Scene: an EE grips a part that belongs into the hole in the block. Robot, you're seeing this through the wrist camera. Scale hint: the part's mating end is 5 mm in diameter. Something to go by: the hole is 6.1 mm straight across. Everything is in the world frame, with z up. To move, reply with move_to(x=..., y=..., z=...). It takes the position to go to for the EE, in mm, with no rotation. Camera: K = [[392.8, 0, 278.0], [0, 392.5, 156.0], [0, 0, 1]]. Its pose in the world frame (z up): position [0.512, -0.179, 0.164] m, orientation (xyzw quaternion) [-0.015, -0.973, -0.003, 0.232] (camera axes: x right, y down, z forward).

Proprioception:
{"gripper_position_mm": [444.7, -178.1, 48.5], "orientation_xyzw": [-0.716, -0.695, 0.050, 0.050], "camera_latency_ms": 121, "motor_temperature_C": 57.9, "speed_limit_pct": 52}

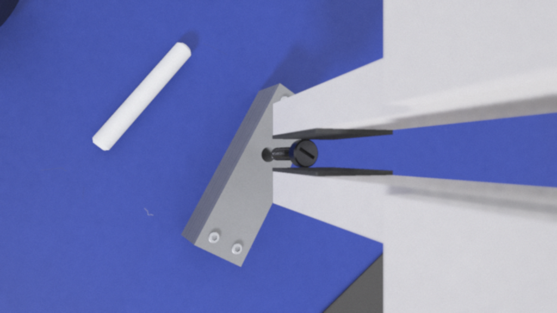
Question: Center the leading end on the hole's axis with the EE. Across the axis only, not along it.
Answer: move_to(x=444.4, y=-177.9, z=48.5)
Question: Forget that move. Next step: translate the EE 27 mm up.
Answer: move_to(x=444.7, y=-178.1, z=75.5)
